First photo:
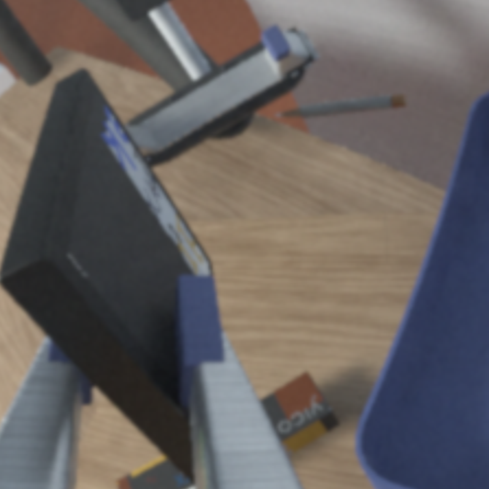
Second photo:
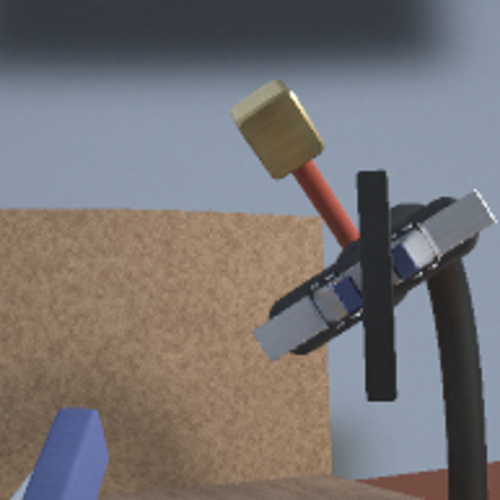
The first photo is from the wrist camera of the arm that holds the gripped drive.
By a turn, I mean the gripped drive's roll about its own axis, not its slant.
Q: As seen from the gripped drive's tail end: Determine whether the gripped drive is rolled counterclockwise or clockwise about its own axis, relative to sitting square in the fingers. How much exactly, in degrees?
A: 30 degrees counterclockwise
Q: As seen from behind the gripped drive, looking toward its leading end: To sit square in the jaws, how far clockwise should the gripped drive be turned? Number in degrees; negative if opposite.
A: 30
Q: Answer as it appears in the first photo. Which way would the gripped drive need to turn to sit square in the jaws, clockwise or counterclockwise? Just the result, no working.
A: Clockwise
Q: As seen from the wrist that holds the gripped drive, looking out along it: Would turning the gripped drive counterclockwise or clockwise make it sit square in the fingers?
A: Clockwise
